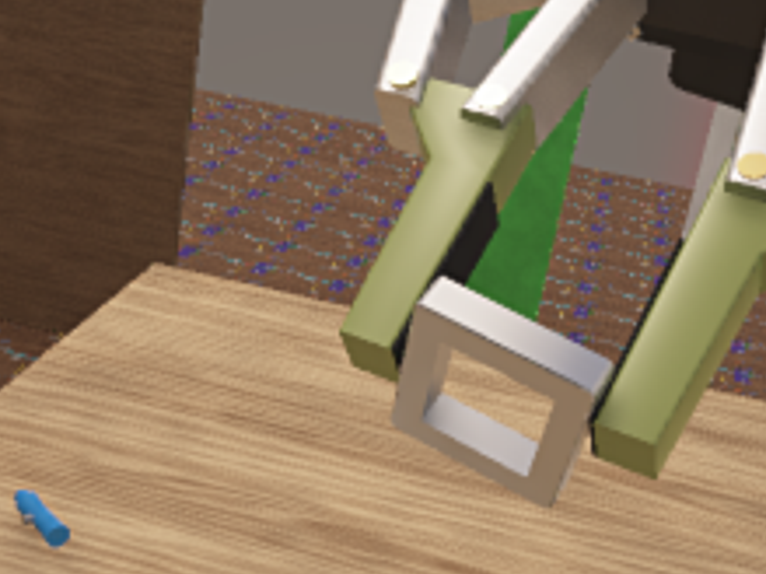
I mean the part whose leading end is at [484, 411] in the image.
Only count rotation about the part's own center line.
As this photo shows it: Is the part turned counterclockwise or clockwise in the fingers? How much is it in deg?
11 deg clockwise

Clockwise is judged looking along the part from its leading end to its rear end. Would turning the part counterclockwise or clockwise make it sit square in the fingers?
Counterclockwise
